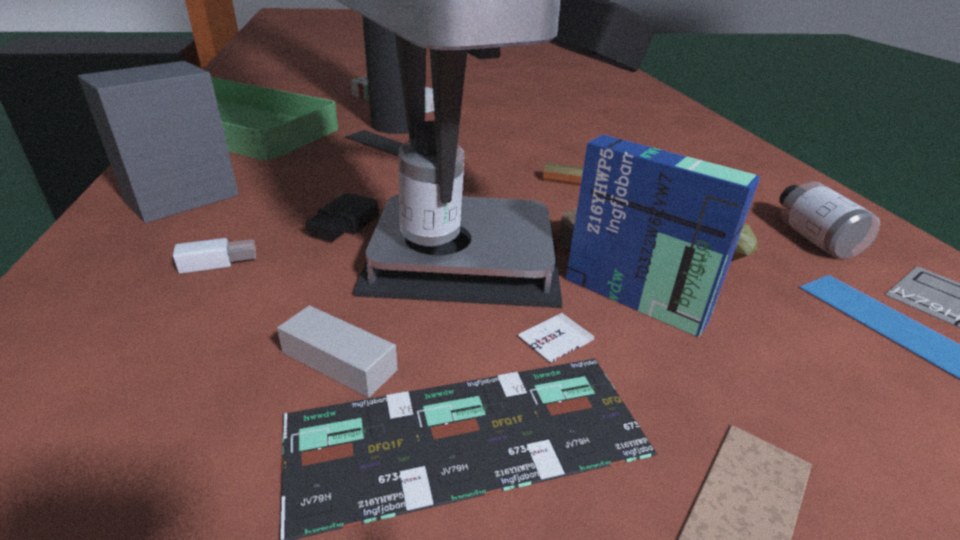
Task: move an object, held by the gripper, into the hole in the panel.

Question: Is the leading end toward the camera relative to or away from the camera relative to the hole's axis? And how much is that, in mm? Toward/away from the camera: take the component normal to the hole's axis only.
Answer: toward, 4 mm

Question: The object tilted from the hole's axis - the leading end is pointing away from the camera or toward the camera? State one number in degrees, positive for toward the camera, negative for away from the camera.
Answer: -5

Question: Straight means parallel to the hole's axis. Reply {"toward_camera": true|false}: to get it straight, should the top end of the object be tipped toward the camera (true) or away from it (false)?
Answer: {"toward_camera": false}

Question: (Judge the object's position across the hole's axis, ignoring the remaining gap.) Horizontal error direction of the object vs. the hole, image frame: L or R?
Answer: L

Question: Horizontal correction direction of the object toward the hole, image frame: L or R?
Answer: R

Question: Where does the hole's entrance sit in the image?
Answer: (438, 237)

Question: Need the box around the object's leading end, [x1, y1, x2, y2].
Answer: [403, 215, 455, 245]

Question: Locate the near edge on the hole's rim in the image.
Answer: (438, 255)

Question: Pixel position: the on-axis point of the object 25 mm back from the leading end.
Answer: (430, 193)

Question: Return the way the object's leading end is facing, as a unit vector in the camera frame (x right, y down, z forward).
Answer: [-0.08, 0.78, 0.63]

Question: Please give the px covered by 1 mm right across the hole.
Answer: 1.7

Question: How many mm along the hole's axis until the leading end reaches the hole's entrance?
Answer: 7 mm

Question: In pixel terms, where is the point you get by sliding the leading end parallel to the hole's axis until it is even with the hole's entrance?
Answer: (430, 240)

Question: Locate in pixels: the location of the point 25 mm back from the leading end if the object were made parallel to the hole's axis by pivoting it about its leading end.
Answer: (429, 191)

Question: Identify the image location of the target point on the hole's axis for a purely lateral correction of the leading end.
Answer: (438, 227)
